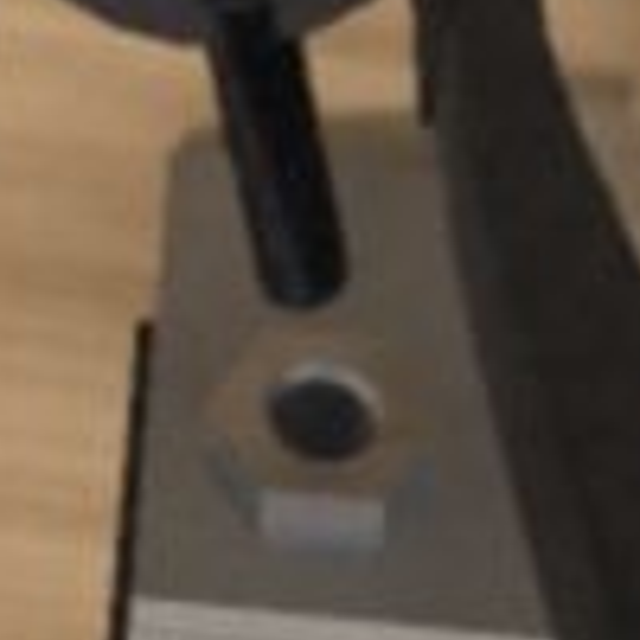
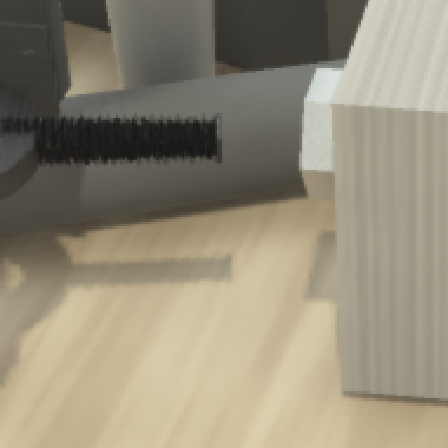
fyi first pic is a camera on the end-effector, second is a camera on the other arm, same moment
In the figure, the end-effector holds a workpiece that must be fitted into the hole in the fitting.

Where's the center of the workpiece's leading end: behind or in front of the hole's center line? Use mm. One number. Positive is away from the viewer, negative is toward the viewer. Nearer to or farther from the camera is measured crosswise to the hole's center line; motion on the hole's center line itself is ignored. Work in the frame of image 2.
-1.9
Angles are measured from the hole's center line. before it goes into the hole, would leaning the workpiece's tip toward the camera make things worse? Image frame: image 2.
no
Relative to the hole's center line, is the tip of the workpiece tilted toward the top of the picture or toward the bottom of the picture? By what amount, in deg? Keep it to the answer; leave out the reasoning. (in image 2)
up, 5°
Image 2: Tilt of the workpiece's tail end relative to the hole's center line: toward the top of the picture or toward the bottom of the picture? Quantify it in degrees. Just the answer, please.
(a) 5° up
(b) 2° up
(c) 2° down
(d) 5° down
d
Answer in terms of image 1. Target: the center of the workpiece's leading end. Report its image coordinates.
(305, 277)
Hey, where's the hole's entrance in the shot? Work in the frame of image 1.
(323, 411)
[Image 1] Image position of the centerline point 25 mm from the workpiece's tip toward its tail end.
(253, 40)
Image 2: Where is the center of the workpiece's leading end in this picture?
(220, 138)
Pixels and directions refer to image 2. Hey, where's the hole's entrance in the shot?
(313, 133)
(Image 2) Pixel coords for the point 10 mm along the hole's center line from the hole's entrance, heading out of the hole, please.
(248, 128)
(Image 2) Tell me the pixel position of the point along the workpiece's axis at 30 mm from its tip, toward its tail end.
(14, 141)
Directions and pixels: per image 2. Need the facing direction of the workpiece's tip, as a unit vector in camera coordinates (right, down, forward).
[0.98, -0.02, 0.17]
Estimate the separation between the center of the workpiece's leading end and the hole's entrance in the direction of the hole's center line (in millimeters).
13.6 mm
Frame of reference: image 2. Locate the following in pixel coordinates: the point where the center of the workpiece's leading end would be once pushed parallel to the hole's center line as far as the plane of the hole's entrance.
(310, 145)
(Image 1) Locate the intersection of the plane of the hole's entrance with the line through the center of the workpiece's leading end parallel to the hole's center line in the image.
(293, 402)
